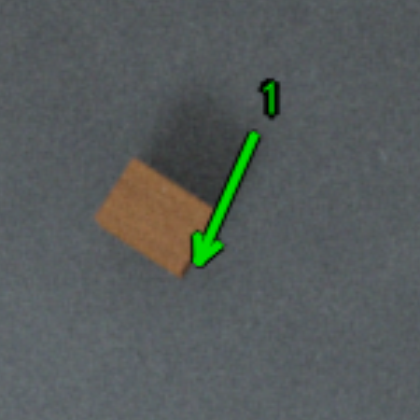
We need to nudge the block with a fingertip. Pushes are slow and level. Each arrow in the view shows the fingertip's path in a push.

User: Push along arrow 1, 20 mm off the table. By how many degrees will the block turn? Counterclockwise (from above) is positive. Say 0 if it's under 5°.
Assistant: -56
